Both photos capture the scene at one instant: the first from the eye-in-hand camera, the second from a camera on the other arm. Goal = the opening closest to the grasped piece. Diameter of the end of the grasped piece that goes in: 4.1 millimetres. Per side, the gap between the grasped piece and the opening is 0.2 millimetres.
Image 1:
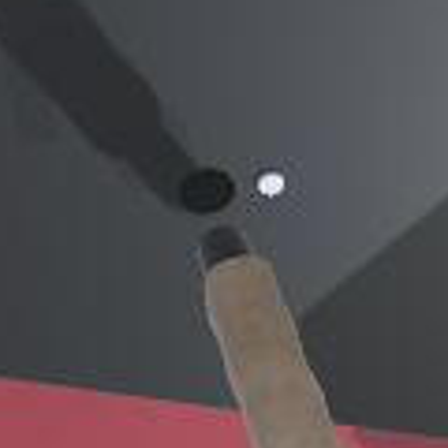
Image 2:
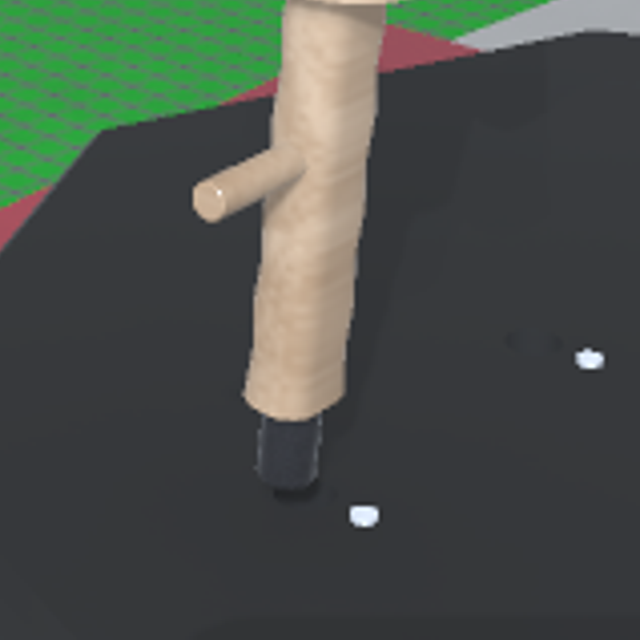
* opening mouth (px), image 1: (206, 191)
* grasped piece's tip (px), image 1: (222, 245)
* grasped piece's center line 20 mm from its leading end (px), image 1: (286, 420)
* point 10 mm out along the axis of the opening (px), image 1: (224, 273)
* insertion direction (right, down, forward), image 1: [-0.09, -0.60, 0.80]
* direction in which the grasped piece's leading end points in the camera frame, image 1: [-0.17, -0.57, 0.80]
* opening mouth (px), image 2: (305, 493)
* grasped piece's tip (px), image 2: (285, 473)
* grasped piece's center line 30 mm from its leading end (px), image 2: (328, 74)
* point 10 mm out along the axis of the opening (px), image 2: (307, 363)
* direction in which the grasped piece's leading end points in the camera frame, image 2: [-0.08, 0.96, 0.28]
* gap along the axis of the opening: 3.1 mm
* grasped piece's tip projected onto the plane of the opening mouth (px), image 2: (284, 513)
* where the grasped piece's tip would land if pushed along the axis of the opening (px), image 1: (216, 220)

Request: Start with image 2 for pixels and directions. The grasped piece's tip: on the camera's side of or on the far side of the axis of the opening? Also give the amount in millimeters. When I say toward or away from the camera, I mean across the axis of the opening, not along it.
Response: camera's side, 2.8 mm

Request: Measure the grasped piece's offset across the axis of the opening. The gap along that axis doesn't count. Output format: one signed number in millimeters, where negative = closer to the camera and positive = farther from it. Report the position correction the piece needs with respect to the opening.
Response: 2.8

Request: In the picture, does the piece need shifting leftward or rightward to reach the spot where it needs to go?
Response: It needs shifting rightward.

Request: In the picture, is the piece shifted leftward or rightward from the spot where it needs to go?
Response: It's shifted leftward.

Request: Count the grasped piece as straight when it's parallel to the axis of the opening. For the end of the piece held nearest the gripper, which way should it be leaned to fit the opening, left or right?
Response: left
